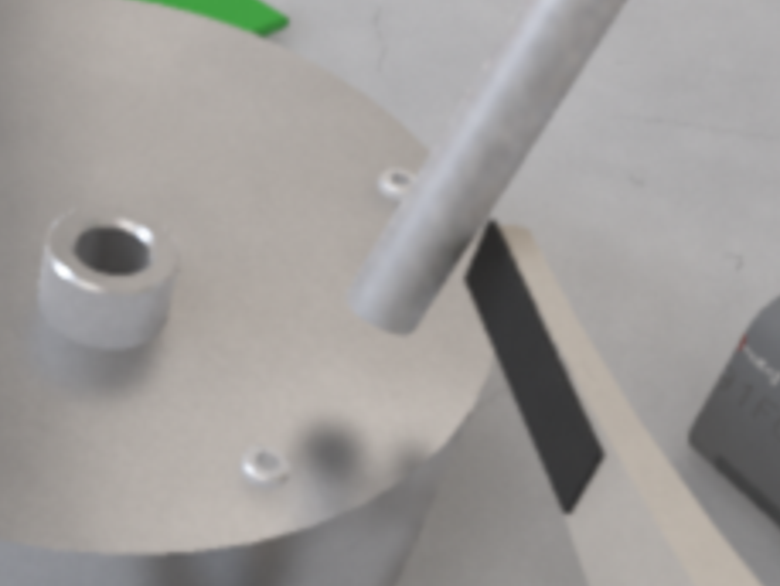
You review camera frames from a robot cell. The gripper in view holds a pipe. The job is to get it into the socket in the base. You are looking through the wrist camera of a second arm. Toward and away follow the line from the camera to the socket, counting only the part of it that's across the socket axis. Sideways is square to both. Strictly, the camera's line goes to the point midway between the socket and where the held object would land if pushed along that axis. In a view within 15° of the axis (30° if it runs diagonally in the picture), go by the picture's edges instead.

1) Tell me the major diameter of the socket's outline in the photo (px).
77

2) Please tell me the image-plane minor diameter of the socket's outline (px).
49

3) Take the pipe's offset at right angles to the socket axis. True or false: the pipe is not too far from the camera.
True

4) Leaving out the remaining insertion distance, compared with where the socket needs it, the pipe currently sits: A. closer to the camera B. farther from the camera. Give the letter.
A

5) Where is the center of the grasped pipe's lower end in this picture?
(380, 311)

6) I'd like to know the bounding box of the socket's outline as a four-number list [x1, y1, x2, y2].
[75, 221, 151, 272]

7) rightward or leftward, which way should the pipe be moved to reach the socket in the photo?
leftward

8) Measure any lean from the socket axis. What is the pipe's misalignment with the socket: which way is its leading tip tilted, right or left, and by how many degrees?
Left, 12 degrees

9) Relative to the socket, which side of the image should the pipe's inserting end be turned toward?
Right

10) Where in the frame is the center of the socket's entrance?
(113, 246)

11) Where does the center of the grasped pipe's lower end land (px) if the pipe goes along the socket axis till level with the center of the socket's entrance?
(374, 328)

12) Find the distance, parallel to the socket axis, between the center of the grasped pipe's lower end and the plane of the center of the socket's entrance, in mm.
2.5 mm

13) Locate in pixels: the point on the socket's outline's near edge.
(104, 270)

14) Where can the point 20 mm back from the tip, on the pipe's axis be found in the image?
(478, 154)

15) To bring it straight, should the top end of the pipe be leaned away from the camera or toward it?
Lean it 14 degrees toward the camera.

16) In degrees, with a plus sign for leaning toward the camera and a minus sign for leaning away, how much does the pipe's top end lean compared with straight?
-14°
